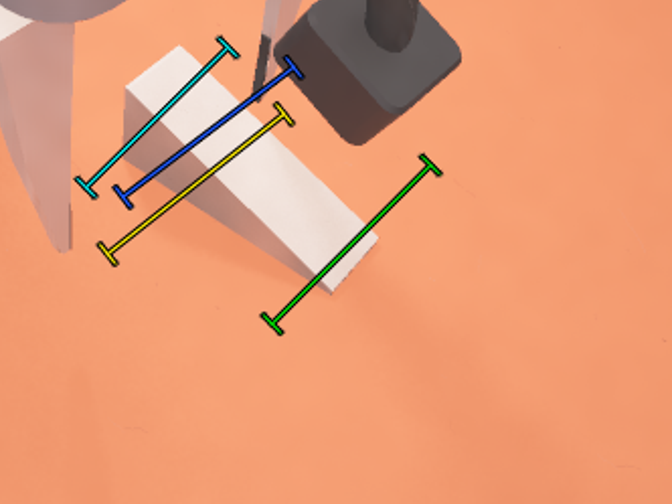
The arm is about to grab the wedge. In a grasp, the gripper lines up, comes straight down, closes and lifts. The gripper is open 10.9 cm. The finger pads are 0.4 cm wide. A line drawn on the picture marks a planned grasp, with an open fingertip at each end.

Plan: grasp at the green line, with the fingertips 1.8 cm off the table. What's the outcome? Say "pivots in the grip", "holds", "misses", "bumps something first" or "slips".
misses
